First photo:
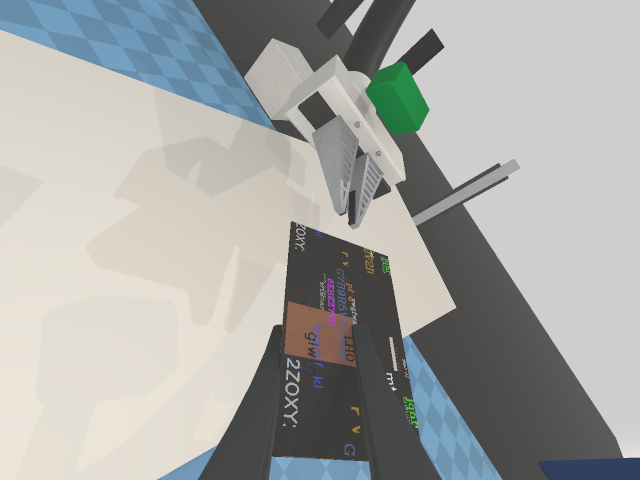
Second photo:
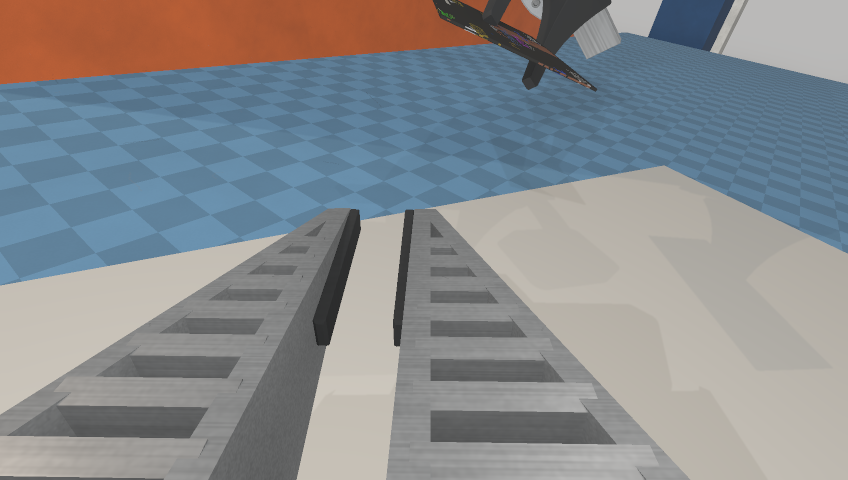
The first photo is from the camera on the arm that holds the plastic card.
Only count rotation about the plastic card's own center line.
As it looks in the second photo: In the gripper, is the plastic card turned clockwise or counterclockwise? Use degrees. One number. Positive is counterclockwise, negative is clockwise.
+29
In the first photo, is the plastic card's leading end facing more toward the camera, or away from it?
Away
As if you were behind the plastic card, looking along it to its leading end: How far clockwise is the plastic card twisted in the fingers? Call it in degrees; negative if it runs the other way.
+29
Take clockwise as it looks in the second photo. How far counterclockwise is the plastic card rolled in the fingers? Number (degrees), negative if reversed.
+29
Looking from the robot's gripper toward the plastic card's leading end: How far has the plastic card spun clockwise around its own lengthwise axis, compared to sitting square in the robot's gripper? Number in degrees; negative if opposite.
+29
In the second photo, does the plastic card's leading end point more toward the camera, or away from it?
Toward
